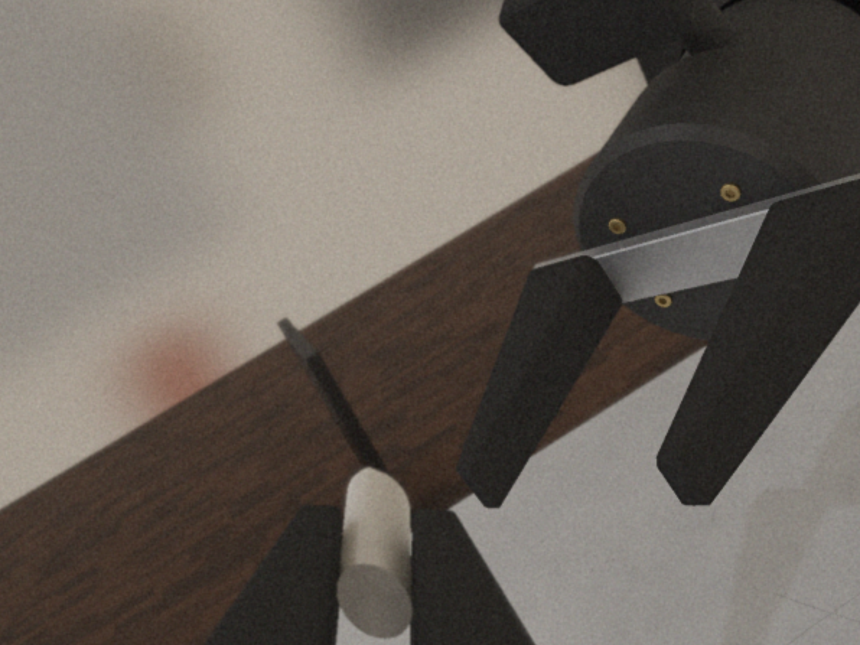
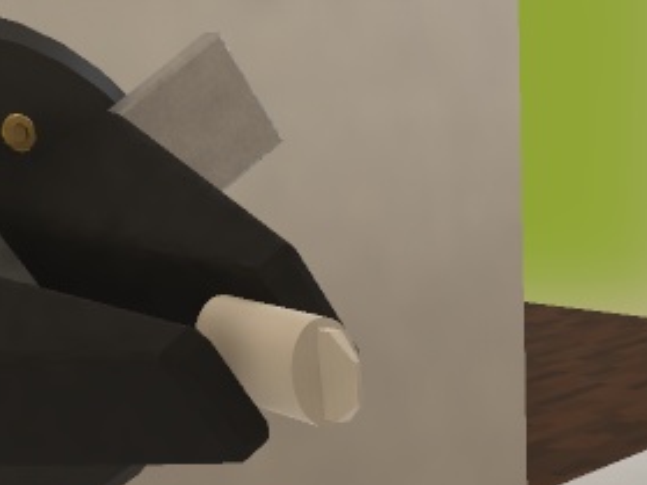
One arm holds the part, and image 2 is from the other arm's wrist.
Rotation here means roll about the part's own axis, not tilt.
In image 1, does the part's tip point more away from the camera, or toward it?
Away

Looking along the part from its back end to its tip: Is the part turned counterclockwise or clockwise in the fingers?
Counterclockwise
